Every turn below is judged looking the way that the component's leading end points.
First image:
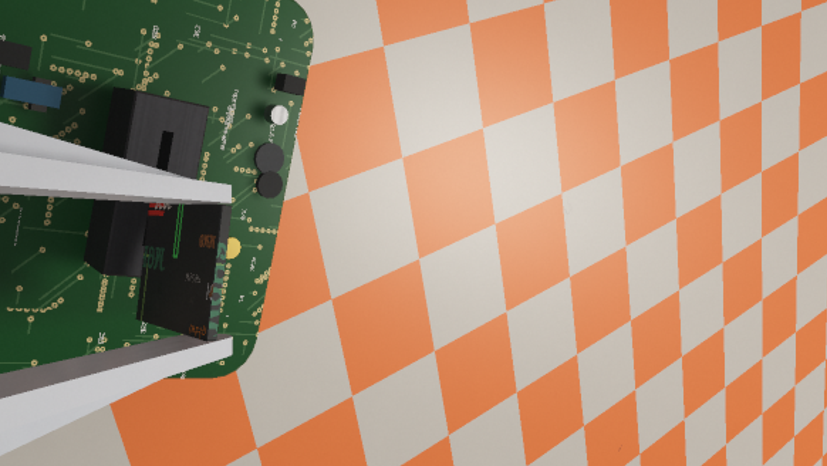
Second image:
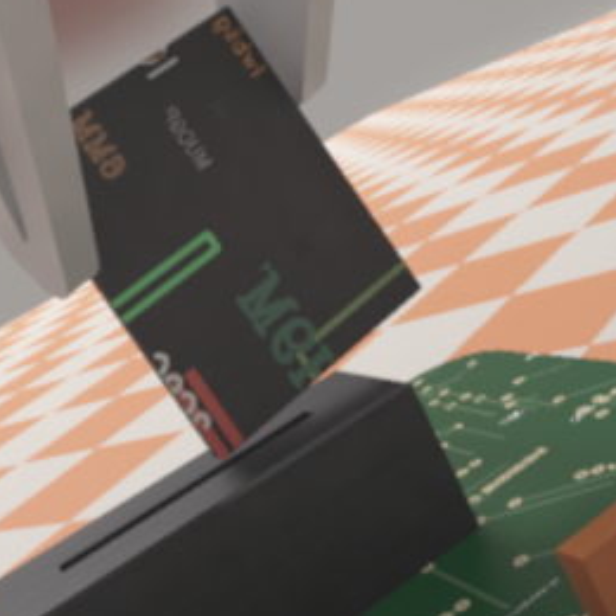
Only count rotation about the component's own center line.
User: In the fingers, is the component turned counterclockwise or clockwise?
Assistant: Clockwise
